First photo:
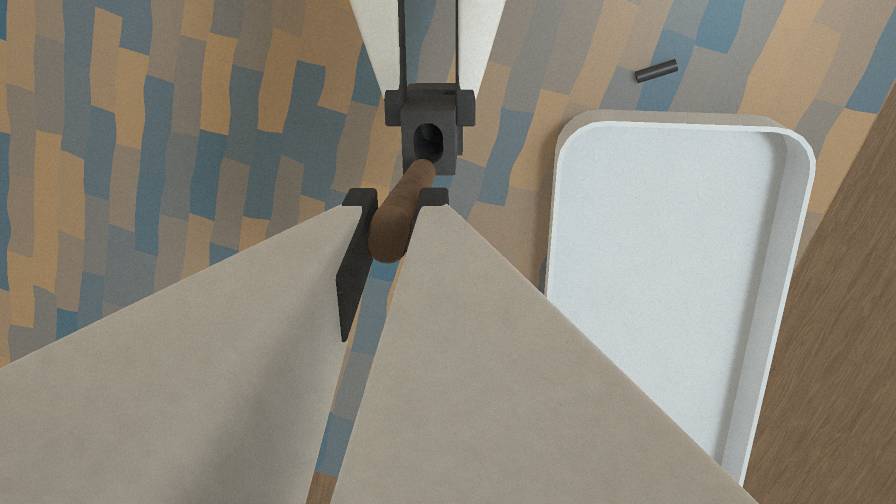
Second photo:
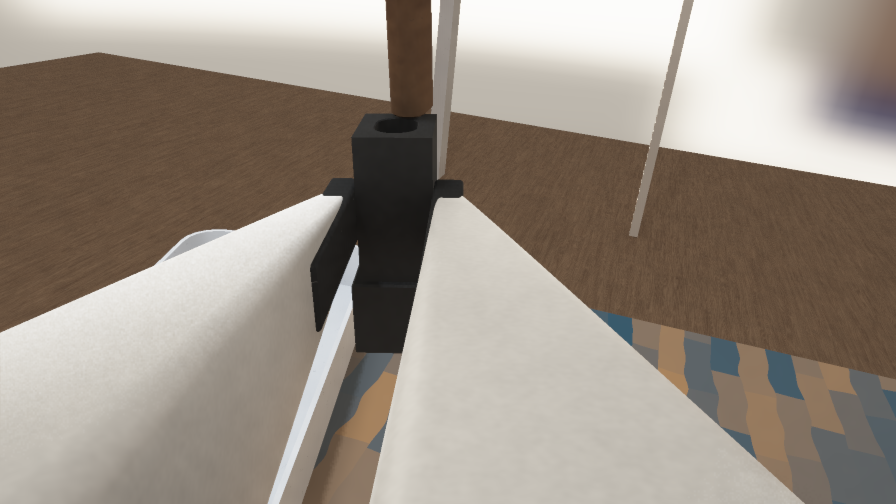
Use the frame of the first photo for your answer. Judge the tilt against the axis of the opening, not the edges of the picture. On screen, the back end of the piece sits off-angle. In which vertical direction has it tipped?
Up

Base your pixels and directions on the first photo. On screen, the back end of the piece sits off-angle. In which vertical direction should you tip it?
Down

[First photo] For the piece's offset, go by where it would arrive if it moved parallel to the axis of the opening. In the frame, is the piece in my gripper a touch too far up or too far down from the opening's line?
down

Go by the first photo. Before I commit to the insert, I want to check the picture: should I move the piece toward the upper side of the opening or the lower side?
Move it toward the upper side in the picture.

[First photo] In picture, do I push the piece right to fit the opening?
Yes

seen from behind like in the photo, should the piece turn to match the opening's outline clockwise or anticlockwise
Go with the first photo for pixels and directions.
anticlockwise

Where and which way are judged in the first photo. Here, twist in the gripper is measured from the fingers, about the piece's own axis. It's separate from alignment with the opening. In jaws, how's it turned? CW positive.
+18°

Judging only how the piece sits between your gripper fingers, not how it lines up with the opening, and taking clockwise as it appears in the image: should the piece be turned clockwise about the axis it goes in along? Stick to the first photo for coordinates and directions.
No

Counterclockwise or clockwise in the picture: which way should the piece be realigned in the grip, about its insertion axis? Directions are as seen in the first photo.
counterclockwise
